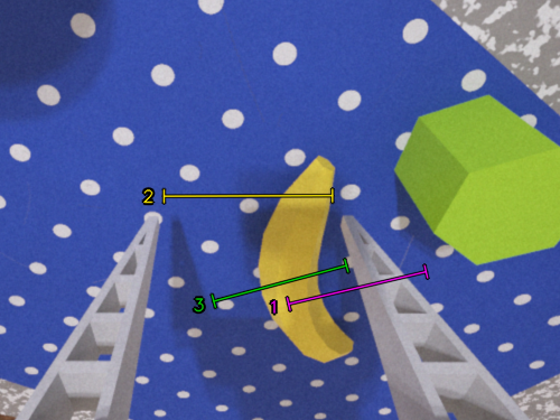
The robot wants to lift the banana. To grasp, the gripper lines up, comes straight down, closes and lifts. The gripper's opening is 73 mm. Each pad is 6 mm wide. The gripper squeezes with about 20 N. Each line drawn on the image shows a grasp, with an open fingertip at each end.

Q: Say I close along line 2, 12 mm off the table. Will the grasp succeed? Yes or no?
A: No
